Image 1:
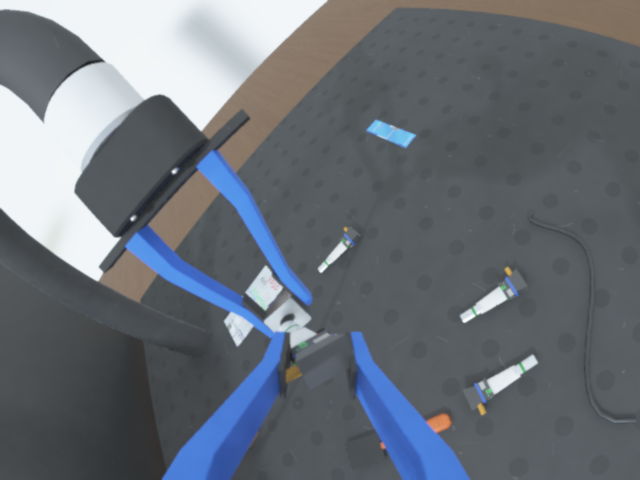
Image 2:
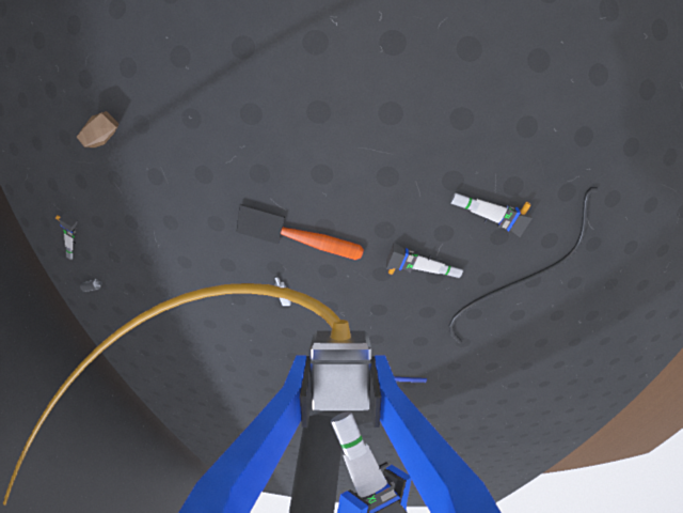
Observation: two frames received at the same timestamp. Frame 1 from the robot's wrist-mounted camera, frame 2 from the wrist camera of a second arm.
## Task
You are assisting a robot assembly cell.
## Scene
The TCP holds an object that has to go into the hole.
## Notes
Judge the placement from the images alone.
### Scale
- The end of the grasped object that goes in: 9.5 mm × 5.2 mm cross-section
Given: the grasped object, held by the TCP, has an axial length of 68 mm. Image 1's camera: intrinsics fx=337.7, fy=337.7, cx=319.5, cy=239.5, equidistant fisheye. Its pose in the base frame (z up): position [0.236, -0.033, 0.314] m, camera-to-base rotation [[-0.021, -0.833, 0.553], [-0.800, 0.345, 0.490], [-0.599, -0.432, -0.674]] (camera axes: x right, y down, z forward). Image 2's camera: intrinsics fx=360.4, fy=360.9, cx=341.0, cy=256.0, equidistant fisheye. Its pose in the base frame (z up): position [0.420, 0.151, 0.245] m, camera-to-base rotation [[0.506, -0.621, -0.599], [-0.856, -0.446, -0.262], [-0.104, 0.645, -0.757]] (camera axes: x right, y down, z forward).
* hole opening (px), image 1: [287, 320]
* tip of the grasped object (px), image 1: [287, 326]
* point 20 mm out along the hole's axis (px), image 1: [286, 335]
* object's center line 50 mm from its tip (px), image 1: [313, 349]
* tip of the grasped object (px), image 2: [341, 416]
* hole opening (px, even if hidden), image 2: [340, 399]
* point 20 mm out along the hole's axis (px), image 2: [340, 438]
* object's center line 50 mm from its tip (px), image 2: [375, 495]
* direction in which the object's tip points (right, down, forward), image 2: [-0.32, -0.94, -0.12]
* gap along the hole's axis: 9 mm
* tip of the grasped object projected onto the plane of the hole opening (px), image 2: [341, 399]
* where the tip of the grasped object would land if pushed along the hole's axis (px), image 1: [287, 320]
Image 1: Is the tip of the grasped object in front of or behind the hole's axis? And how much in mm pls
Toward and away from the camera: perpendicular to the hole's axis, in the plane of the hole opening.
0 mm
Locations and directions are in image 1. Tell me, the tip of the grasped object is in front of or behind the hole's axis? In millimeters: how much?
0 mm
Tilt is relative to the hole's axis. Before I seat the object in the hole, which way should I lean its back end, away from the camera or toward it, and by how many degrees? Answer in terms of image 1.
Away from the camera, by 14 degrees.
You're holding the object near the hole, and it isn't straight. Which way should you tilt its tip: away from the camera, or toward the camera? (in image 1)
toward
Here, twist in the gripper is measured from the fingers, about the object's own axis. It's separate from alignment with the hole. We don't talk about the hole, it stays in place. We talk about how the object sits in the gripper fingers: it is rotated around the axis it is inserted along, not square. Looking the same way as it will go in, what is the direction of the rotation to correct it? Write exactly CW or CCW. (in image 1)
CW
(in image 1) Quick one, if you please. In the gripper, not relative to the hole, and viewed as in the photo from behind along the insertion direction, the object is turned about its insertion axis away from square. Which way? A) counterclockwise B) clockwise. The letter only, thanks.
A
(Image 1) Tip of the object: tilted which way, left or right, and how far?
13° to the left
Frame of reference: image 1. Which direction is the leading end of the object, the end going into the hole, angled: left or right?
left
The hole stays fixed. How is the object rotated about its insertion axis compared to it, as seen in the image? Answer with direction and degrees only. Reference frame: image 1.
clockwise 19 degrees
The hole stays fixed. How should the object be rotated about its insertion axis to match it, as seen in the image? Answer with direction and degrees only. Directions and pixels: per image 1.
counterclockwise 19 degrees
